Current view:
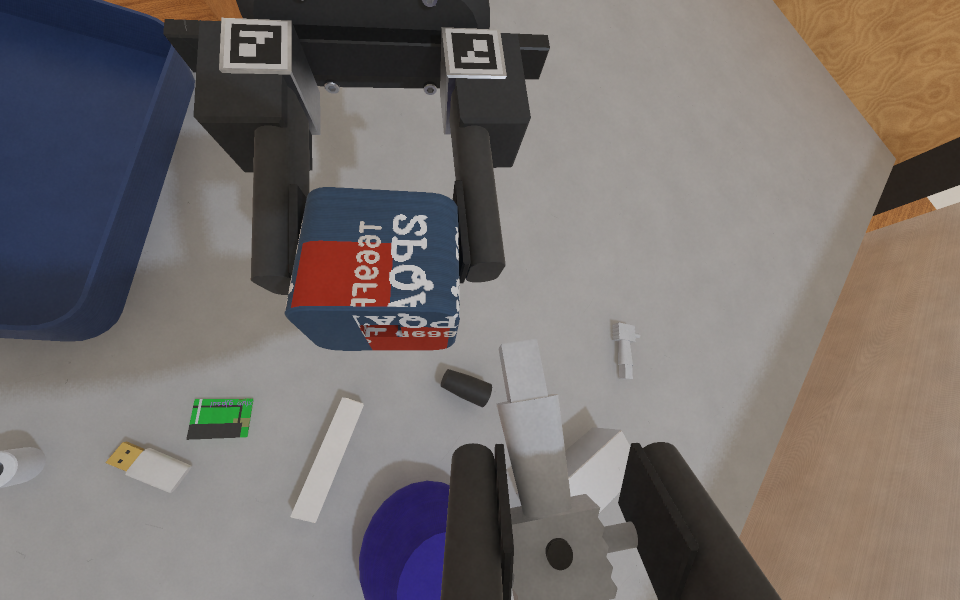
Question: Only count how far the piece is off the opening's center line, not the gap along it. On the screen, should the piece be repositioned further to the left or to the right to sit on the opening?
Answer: It should be repositioned further to the left.
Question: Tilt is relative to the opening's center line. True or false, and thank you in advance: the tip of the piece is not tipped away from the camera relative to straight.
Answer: True
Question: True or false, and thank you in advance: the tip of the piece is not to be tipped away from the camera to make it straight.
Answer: False
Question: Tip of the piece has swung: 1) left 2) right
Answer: 1
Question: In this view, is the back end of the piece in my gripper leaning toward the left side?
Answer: No
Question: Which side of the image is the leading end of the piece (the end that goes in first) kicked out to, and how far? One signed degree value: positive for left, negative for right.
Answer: 8°
